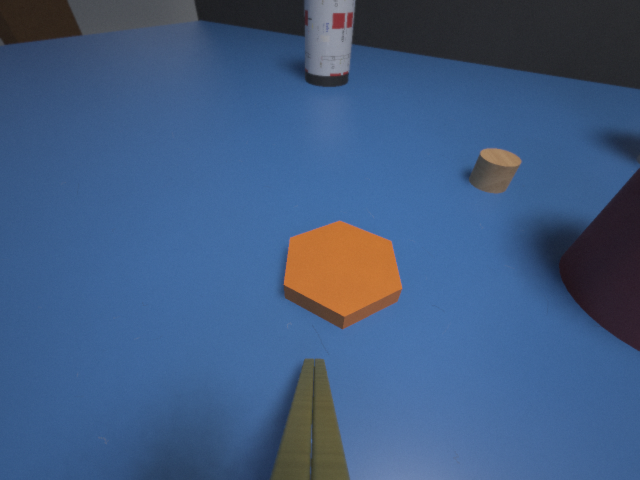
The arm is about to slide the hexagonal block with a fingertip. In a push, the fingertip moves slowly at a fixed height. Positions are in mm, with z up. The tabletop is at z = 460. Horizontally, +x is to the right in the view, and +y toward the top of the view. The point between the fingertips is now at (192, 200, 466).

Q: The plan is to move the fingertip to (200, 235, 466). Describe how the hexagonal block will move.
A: It slides along with almost no turn.

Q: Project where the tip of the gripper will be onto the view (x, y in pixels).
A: (331, 299)

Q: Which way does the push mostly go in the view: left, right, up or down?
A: up

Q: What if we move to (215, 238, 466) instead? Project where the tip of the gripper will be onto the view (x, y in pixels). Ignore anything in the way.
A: (357, 295)

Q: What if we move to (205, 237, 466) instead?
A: (340, 295)

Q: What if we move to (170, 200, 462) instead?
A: (267, 367)

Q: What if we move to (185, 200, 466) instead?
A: (299, 363)

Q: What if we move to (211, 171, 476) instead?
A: (367, 436)

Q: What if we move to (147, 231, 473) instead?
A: (227, 296)
